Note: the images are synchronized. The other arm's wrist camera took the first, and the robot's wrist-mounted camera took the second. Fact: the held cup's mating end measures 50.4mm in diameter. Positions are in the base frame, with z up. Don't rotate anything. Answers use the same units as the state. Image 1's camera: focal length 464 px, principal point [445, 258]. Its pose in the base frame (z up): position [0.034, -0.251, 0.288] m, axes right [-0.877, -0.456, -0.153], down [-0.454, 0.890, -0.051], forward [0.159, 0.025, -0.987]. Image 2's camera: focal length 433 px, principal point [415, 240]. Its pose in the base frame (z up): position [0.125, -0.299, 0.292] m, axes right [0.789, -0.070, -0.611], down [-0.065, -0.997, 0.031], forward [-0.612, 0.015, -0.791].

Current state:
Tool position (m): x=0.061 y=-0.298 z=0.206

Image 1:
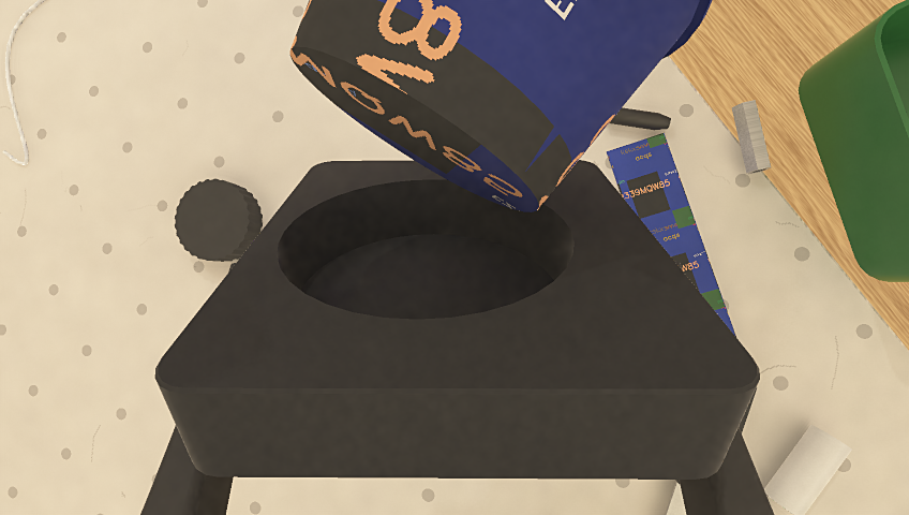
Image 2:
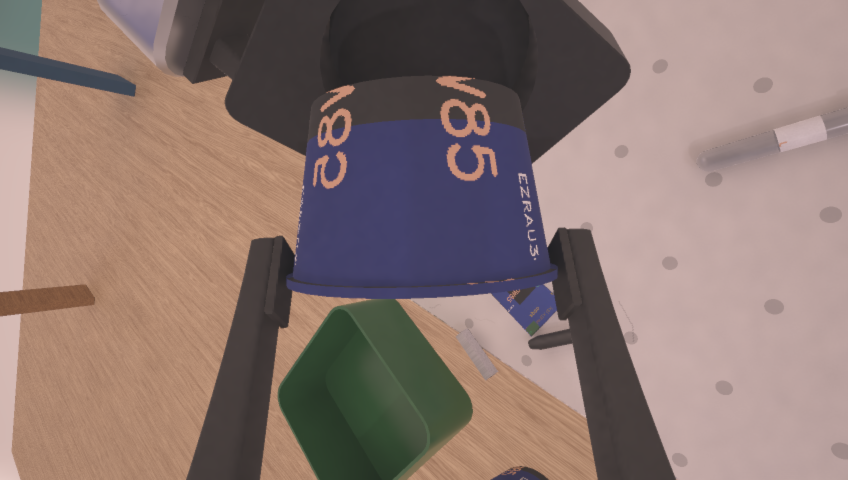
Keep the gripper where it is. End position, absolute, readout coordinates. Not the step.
x=0.061 y=-0.298 z=0.206
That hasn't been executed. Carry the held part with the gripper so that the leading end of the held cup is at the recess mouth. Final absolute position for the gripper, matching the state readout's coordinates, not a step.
x=0.055 y=-0.284 z=0.191
